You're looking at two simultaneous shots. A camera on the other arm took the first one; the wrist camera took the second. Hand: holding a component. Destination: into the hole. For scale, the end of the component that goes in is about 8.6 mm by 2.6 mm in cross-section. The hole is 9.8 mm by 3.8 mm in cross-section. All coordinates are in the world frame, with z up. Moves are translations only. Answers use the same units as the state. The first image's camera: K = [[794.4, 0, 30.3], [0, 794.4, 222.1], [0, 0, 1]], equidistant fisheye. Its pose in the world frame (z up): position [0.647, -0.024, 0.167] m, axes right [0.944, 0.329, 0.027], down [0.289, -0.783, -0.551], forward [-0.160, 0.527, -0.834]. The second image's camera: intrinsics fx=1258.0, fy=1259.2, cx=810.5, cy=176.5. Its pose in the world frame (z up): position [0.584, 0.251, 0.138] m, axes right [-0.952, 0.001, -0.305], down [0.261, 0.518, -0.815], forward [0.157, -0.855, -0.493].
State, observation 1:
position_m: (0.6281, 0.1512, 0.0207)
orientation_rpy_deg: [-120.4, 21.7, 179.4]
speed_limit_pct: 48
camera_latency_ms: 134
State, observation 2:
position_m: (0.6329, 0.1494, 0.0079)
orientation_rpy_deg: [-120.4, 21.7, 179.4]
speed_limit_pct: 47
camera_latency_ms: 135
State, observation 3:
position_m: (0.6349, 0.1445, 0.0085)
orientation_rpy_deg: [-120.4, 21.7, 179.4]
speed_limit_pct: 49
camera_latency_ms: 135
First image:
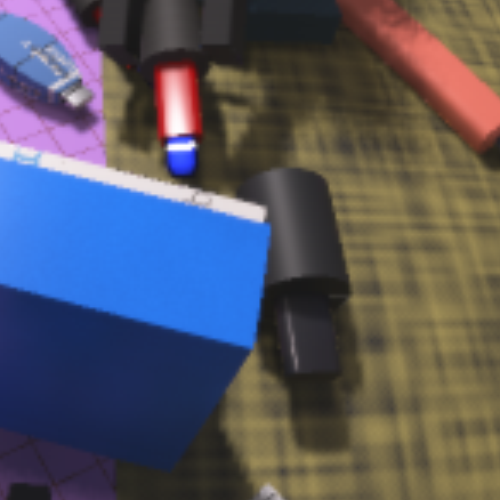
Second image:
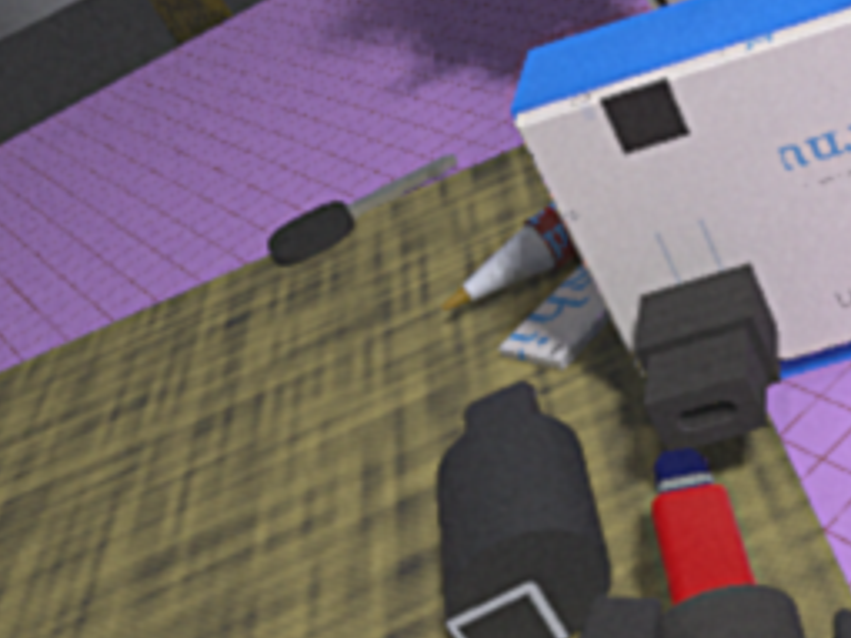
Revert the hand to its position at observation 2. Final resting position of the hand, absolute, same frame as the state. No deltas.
(0.6329, 0.1494, 0.0079)
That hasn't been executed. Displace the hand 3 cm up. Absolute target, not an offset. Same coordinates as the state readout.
(0.6349, 0.1445, 0.0385)
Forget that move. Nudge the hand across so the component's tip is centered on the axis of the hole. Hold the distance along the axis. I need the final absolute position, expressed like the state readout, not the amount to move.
(0.6305, 0.1443, 0.0069)
